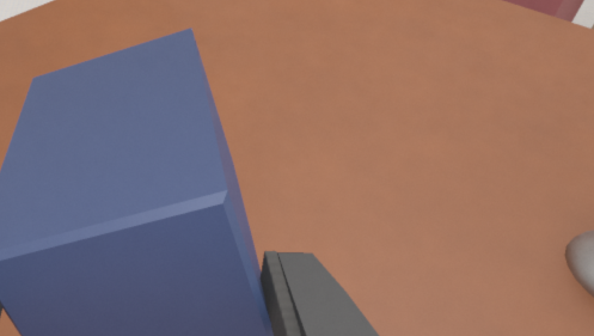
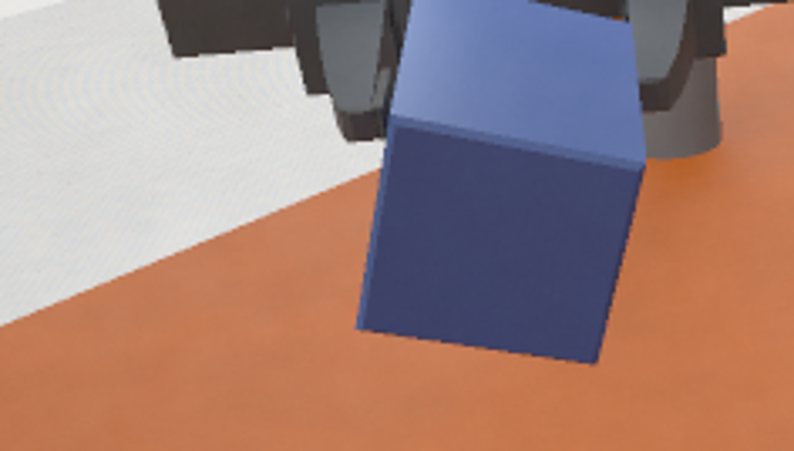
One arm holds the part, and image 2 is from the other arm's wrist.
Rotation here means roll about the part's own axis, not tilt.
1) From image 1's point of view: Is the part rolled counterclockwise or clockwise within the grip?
Counterclockwise
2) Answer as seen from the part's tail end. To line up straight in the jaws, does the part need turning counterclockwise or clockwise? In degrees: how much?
19.0 deg clockwise
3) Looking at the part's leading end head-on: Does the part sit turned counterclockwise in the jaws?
No
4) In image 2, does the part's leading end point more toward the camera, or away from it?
Toward
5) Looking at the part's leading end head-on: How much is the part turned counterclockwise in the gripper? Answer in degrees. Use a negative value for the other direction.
-19.0
